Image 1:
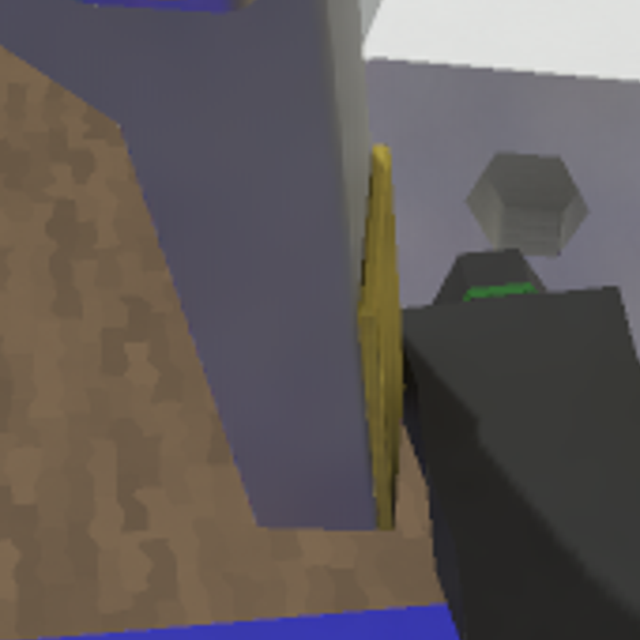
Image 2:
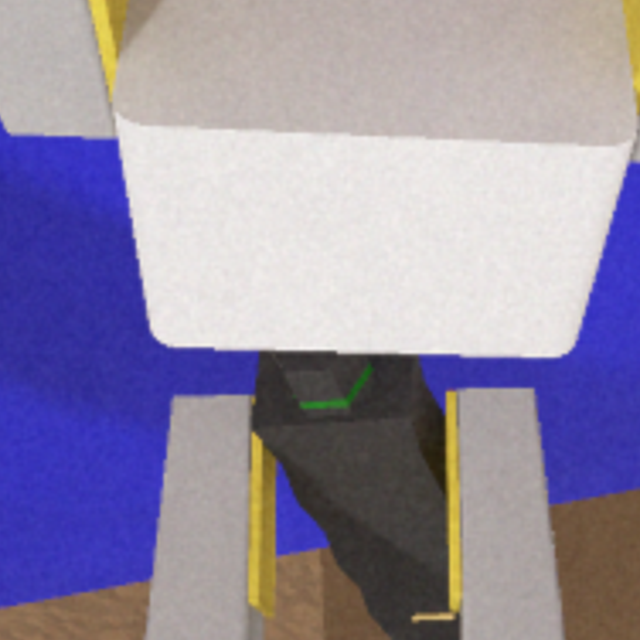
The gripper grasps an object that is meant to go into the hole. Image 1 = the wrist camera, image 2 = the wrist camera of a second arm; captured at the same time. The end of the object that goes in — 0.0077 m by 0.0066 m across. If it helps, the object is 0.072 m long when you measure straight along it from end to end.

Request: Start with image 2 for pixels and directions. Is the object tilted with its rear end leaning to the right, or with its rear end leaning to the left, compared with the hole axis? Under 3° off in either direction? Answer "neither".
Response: Right

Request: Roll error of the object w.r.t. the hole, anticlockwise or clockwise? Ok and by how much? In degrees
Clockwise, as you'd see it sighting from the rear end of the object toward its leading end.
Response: Anticlockwise, 3°
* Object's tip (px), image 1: (489, 294)
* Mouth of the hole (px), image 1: (527, 206)
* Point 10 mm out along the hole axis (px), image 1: (514, 278)
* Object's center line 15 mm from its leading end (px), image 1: (533, 431)
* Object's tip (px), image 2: (310, 338)
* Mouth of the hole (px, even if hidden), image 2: (329, 240)
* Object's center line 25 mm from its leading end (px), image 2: (381, 476)
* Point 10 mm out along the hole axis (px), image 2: (328, 317)
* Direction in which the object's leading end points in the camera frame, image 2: [-0.16, -0.56, -0.81]
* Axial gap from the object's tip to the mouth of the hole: 1.27 cm
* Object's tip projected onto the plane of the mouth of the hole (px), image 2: (310, 242)
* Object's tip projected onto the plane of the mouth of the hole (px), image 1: (508, 201)

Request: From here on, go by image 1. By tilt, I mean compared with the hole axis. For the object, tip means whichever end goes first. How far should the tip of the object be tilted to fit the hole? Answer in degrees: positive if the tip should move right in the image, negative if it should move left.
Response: +15°
